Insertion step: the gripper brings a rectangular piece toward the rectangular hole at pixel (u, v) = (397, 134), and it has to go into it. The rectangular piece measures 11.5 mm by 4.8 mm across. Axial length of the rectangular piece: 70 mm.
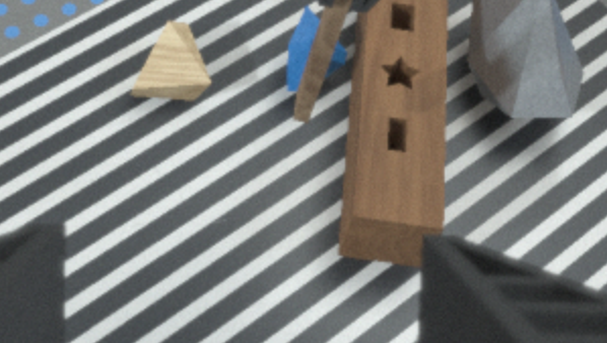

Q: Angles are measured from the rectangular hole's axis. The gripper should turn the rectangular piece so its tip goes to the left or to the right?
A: So the tip goes to the right.

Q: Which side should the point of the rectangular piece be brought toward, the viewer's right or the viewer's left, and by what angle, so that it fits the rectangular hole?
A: The viewer's right, 3°

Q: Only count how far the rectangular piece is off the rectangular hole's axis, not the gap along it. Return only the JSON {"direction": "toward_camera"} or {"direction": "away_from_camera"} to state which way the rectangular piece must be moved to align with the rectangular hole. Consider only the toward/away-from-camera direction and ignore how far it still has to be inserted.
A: {"direction": "away_from_camera"}

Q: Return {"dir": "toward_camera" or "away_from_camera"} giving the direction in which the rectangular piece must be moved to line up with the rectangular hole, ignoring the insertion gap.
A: {"dir": "away_from_camera"}

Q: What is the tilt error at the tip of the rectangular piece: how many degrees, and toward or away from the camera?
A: 6° toward the camera

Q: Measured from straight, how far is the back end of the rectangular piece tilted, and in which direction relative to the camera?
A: 6°, away from the camera

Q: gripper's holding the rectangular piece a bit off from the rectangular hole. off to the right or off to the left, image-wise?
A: to the left

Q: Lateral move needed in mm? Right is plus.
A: 32.5 mm
